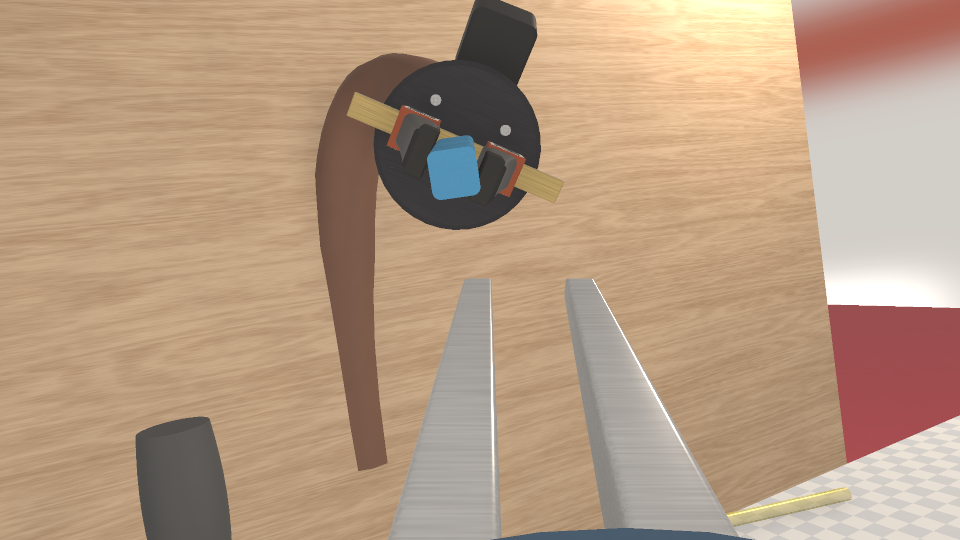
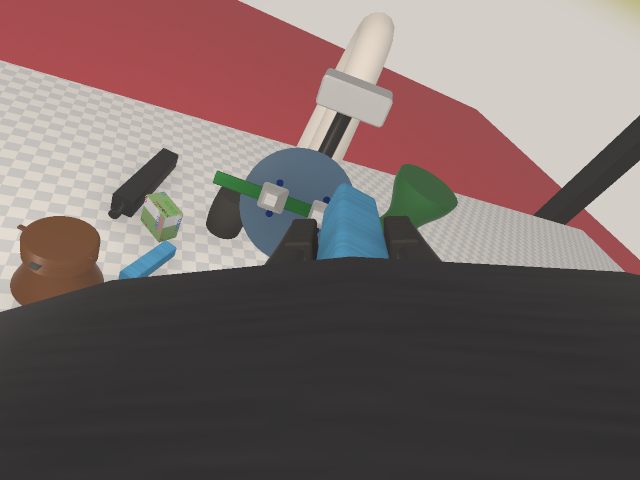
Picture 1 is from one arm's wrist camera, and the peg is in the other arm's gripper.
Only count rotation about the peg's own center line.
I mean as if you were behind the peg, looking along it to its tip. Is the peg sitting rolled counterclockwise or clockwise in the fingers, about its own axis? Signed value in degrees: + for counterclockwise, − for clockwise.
-31.0

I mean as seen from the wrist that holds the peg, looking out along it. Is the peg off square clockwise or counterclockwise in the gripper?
Clockwise

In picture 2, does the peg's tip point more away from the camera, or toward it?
Away

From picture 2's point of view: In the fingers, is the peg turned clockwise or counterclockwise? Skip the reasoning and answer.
Clockwise
